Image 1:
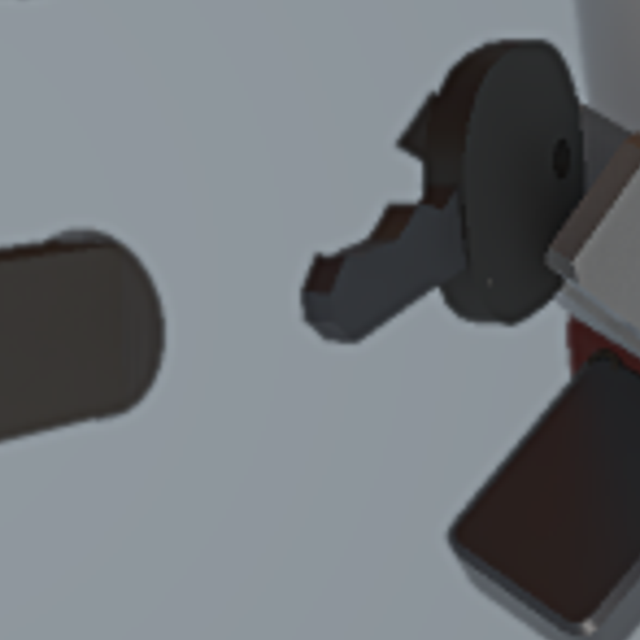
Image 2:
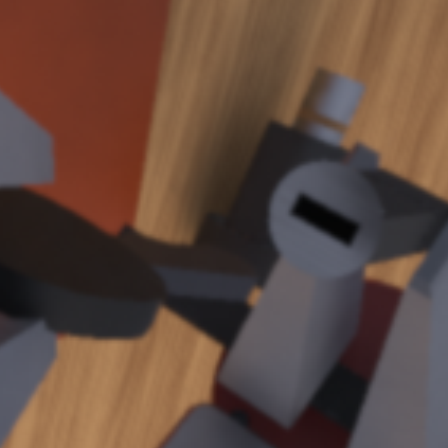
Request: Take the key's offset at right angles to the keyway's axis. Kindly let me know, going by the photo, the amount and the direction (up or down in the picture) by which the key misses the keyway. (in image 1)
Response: Down, 2.2 mm
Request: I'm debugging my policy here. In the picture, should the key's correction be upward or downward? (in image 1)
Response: Upward
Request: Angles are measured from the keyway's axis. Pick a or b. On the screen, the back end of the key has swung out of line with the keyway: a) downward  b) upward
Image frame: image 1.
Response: b
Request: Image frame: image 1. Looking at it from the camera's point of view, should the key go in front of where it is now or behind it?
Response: behind
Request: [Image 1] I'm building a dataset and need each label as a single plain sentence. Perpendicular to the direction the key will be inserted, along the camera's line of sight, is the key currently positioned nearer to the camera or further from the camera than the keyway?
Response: It is positioned nearer to the camera.
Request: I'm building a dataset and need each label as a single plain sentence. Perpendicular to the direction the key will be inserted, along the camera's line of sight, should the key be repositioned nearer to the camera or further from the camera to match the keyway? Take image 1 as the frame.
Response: It should be repositioned further from the camera.
